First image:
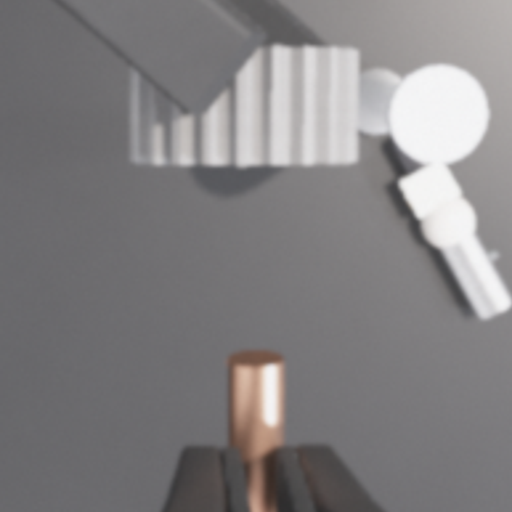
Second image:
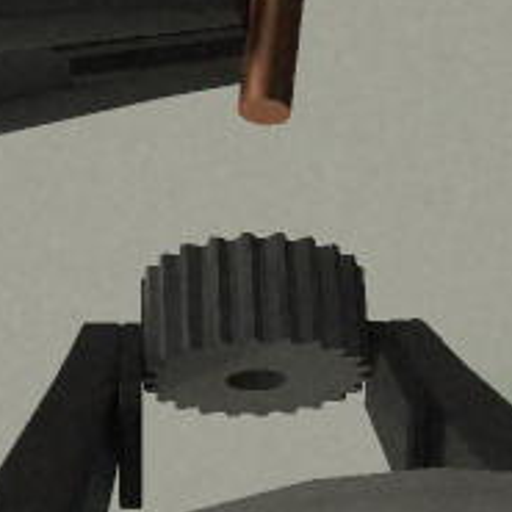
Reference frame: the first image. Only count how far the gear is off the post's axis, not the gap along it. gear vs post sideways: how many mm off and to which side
1.4 mm, left
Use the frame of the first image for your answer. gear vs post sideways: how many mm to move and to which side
1.4 mm, right
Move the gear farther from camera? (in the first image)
No
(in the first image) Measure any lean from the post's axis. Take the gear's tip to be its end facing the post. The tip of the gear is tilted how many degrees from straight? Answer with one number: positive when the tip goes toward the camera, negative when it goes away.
+9°
